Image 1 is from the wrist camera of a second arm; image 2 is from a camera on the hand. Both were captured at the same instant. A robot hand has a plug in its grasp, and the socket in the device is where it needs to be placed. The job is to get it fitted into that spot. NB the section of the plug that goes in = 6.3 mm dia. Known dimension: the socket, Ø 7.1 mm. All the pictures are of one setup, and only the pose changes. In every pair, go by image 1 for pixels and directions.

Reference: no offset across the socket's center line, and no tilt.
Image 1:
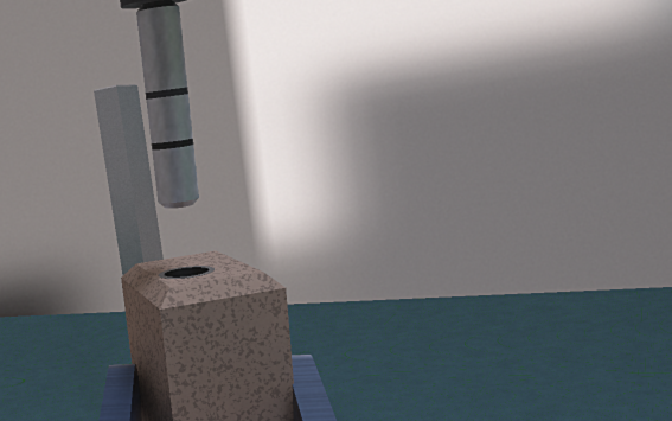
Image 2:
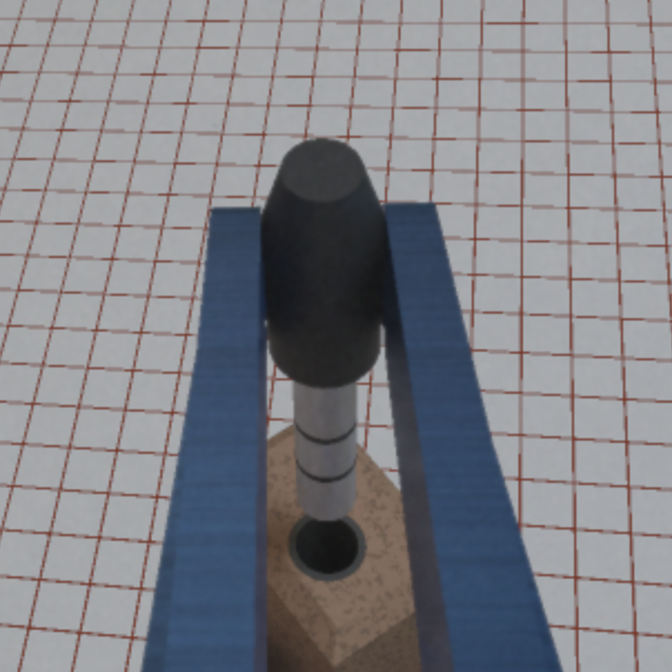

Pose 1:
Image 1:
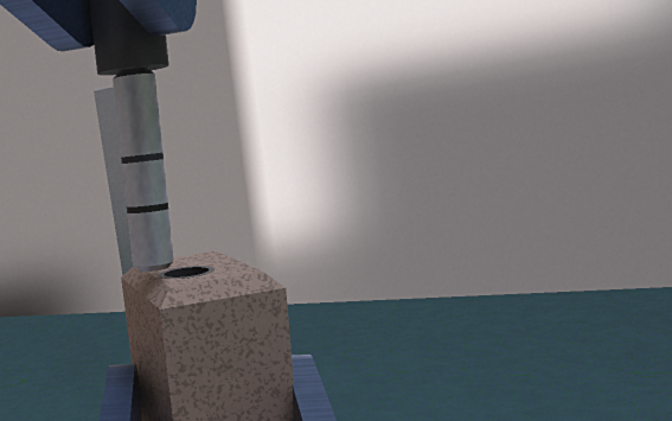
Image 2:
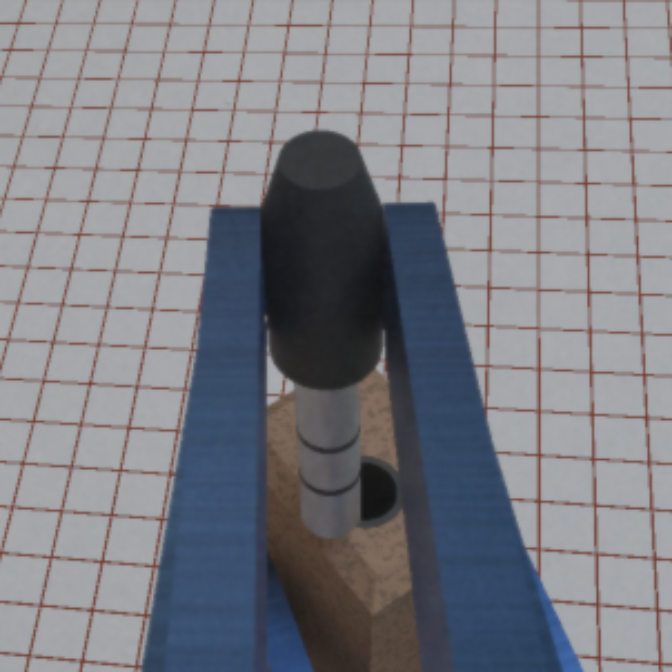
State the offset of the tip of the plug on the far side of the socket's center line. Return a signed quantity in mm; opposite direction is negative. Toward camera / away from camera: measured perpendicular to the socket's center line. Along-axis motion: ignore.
-2

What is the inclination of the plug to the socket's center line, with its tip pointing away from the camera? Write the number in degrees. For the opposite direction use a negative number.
-3
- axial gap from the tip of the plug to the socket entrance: 2 mm
